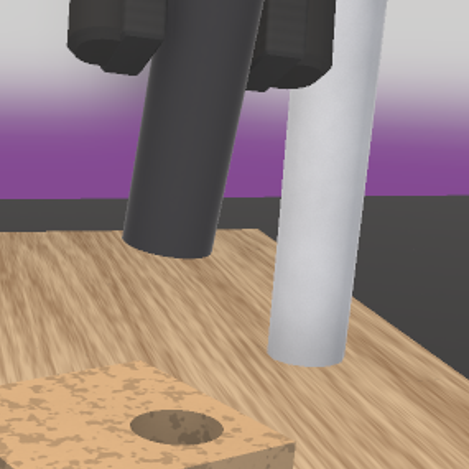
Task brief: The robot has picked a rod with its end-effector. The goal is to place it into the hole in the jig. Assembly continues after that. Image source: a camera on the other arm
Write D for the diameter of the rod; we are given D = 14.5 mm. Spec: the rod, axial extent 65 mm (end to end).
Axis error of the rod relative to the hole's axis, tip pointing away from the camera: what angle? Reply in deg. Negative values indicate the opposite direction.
3
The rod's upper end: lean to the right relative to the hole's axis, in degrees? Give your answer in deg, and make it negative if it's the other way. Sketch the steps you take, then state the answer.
Tip at [166, 244]
30 mm back along its center line: [203, 45]
If it were straight, that would be at [177, 42]
The difference has a component of 26.8 px to the right
At about 6.84 px/mm, that's 26.8 / 6.84 = 3.9 mm
Its upper end leans asin(3.9 / 30) = 7° that way, so its tip points to the left
=> 7
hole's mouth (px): [176, 426]
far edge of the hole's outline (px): [177, 409]
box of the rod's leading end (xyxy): [122, 230, 211, 258]
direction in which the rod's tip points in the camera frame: [-0.14, 0.88, 0.45]
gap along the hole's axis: 31.0 mm
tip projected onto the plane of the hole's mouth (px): [157, 424]
